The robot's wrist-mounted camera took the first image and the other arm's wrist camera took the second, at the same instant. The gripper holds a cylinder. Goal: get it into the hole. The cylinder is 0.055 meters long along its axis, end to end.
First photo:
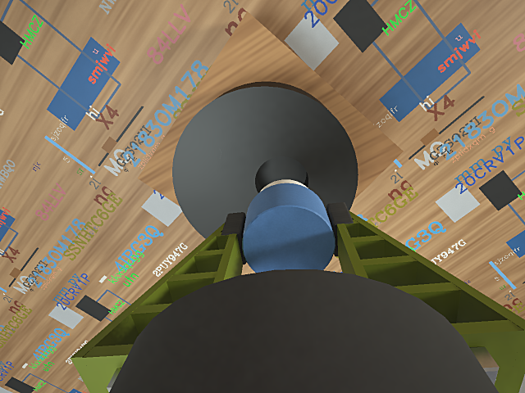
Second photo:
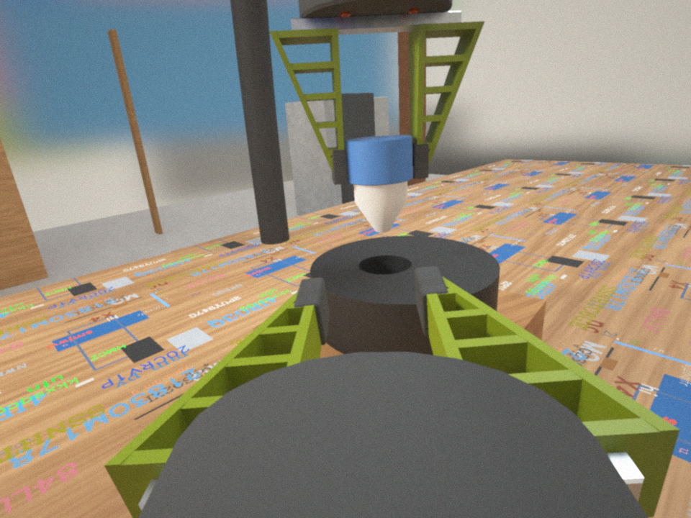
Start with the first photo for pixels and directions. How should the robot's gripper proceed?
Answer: Move the cylinder 1 mm left and 3 mm to the far side. Then guide it straight in.
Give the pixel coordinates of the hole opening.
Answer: (281, 182)
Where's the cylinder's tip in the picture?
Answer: (283, 193)
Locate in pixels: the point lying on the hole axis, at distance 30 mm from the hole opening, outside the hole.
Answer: (282, 202)
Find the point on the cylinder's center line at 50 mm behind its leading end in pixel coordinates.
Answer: (287, 240)
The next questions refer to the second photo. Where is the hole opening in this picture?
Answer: (384, 264)
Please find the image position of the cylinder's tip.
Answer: (382, 230)
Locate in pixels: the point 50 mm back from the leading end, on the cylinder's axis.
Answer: (378, 147)
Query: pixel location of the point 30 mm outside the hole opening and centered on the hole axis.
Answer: (383, 219)
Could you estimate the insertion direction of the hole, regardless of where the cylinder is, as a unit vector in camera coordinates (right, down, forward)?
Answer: [0.06, 0.94, 0.34]
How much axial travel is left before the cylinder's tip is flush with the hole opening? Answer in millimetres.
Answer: 24 mm
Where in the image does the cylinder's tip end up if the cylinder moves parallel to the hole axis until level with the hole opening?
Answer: (383, 265)
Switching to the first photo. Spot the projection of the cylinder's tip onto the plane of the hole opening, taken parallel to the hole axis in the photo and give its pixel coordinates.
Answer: (283, 178)
